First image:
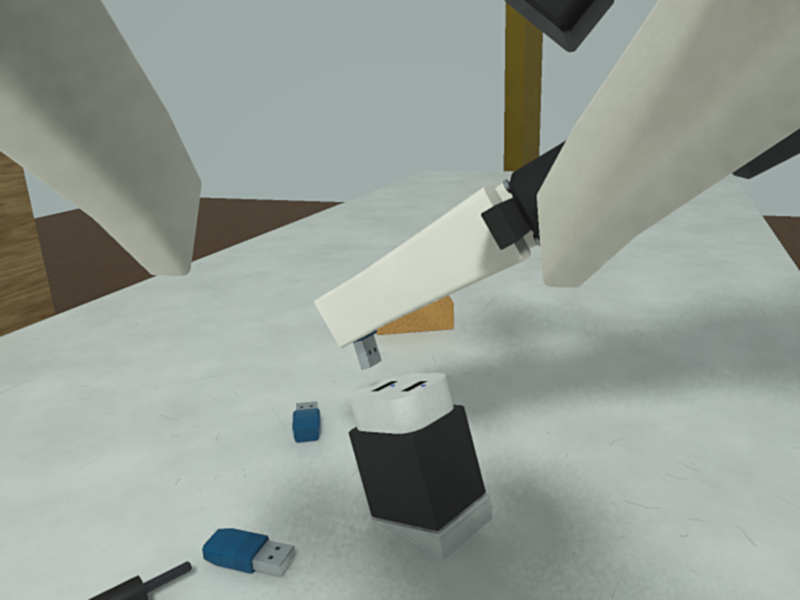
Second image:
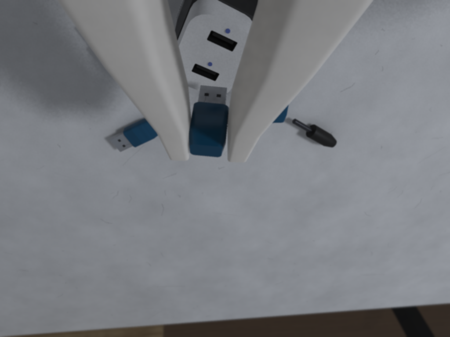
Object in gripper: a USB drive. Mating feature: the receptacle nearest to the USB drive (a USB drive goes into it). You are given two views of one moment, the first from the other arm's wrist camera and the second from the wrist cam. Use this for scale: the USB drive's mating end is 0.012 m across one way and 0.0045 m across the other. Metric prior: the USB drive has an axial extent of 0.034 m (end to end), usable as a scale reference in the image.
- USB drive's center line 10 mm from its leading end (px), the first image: (364, 342)
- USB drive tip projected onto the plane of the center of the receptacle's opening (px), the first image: (378, 389)
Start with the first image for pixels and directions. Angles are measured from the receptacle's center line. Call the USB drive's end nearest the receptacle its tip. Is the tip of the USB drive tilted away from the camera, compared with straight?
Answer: No
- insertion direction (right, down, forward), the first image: [0.25, 0.96, 0.11]
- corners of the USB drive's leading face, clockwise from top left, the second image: (200, 84), (227, 87), (226, 94), (200, 92)
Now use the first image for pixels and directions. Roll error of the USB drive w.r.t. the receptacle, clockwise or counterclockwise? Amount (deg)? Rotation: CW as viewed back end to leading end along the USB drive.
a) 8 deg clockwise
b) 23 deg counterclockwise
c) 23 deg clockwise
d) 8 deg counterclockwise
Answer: b
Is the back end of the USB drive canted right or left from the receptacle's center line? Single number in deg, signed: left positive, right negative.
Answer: +2
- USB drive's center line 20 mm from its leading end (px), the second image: (209, 123)
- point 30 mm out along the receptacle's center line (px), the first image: (366, 318)
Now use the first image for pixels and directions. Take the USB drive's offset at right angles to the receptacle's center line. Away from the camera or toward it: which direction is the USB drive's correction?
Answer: Away from the camera.
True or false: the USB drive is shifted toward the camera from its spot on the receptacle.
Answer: True
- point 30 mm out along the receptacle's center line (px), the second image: (201, 118)
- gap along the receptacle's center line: 10.8 mm
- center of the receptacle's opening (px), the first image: (384, 386)
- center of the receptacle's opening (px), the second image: (205, 72)
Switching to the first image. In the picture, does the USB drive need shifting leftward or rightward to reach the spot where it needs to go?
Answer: It needs shifting rightward.
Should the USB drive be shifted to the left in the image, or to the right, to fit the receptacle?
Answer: It should be shifted to the right.
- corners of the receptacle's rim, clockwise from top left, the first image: (370, 391), (390, 381), (398, 381), (377, 391)
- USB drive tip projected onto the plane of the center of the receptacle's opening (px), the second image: (214, 74)
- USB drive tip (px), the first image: (371, 365)
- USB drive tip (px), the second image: (213, 89)
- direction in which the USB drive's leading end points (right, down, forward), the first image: [0.29, 0.95, 0.04]
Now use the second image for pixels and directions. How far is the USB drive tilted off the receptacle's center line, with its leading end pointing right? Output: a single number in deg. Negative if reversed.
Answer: +3
